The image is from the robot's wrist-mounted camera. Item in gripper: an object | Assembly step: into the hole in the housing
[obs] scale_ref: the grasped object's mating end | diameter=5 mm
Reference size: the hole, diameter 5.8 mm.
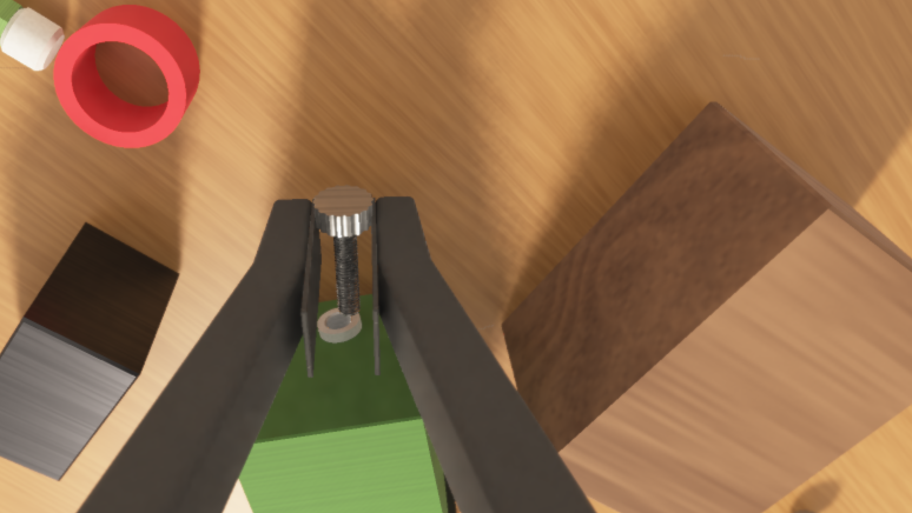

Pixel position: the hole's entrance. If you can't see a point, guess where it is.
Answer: (338, 320)
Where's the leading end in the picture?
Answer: (349, 309)
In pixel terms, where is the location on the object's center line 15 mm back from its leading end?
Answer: (346, 254)
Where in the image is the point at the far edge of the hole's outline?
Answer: (336, 313)
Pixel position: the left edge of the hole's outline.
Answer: (326, 323)
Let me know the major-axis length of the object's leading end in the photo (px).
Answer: 22 px
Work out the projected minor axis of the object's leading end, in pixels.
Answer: 14 px
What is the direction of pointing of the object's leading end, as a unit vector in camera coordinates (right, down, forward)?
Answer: [0.01, 0.81, 0.59]
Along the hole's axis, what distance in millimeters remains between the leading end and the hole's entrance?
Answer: 5.8 mm
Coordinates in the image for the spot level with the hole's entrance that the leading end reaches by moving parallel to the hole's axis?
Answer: (354, 330)
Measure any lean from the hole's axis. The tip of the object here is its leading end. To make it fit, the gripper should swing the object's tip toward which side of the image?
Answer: Right
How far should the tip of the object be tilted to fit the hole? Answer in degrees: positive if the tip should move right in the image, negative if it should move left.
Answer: +8°
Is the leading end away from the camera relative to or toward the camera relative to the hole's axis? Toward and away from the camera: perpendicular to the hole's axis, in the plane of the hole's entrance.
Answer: toward
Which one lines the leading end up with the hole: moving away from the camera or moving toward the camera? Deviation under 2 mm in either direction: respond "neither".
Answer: away
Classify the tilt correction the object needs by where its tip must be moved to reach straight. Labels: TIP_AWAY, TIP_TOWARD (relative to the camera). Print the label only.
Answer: TIP_TOWARD
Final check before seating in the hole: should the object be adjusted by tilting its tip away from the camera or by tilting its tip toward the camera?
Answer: It should be adjusted by tilting its tip 6° toward the camera.
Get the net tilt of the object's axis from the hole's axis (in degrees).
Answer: 10°
